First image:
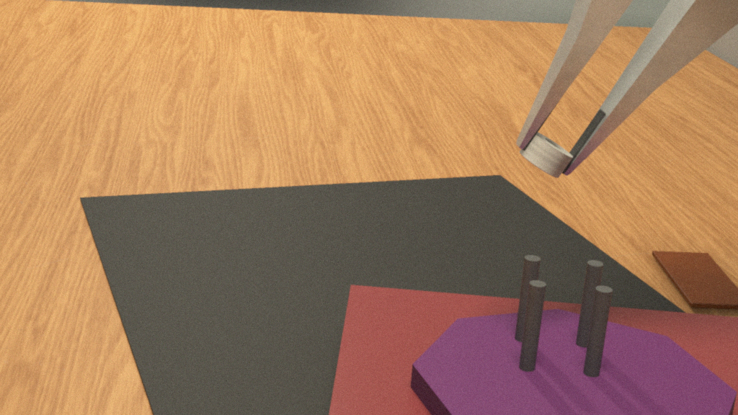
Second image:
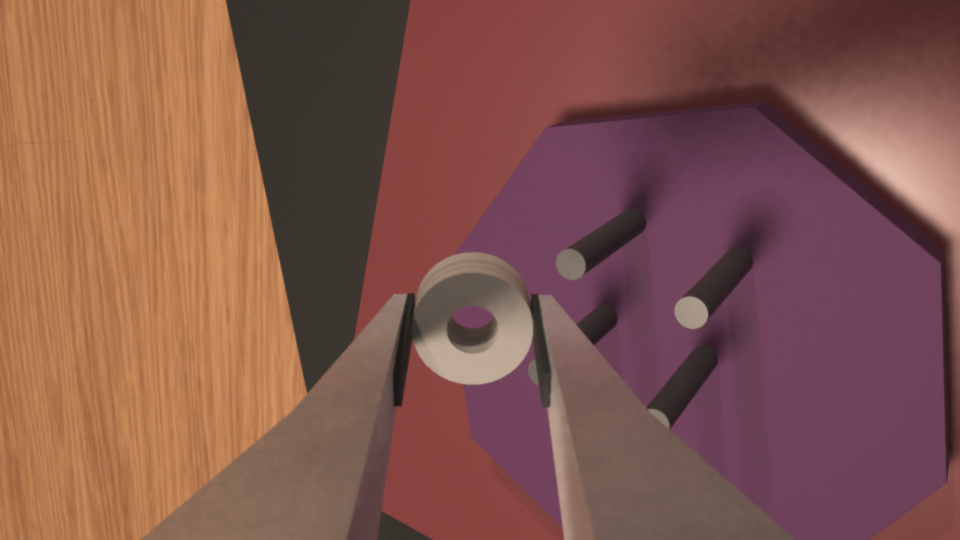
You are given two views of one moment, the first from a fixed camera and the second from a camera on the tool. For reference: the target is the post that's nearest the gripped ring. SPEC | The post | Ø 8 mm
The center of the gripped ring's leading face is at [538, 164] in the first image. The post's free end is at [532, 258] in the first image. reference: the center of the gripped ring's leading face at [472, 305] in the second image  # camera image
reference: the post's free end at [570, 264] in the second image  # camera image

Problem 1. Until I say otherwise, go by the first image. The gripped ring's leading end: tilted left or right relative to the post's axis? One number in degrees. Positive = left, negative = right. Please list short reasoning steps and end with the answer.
Leading end at [538, 164]
10 mm back along its center line: [550, 148]
If it were straight, that would be at [541, 145]
The difference has a component of 9.4 px right
At about 2.04 px/mm, that's 9.4 / 2.04 = 4.6 mm
Its tail end leans asin(4.6 / 10) = 27° that way, so its leading end points left
Final answer: +27
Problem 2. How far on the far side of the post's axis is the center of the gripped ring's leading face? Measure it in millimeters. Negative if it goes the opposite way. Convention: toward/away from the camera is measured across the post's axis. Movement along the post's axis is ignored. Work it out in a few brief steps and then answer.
The first image: leading end at [538, 164], post at [532, 258]
The second image: leading end at [472, 305], post at [570, 264]
Let g be the gap along the axis, d the offset away from the first image's camera, and s the offset to the right in the first image
s ≈ -2.7 mm
In the first image it looks 46.4 mm out along the axis: 0.93 g + 0.37 d = 46.4
In the second image it looks 21.2 mm out along the axis: 0.48 g - 0.76 d - 0.44 s = 21.2
Solving: g = 48.2 mm, d = 4.1 mm
Final answer: +4.1
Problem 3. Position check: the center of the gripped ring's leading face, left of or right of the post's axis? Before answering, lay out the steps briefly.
Leading end at [538, 164], post at [532, 258]
Gap along the axis ≈ 48.4 mm
Pushed straight on, it lands at [527, 254]
Its miss has a component of 5.4 px left
Scale that way ≈ 1.98 px/mm
Offset = 5.4 / 1.98 = 2.7 mm
Final answer: left
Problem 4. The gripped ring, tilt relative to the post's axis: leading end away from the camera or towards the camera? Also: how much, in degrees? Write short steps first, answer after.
If it were straight, the gripped ring would be seen about 73° from end-on
It's seen about 83° from end-on
Its tail end leans 83 - 73 = 10° away from the camera, so its leading end points towards the camera
Final answer: 10° towards
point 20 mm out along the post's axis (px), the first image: [537, 221]
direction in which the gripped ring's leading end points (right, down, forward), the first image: [-0.53, 0.81, 0.24]
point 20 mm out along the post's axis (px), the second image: [536, 287]
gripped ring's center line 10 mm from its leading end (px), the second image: [472, 324]
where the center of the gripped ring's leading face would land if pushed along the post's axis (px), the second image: [566, 245]
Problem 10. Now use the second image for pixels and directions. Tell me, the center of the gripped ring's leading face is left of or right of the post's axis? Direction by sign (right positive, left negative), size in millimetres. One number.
-1.2
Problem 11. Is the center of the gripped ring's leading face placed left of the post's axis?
yes
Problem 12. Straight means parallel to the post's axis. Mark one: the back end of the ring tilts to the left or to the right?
right
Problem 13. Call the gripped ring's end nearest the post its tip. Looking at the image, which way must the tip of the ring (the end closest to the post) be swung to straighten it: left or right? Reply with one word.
right
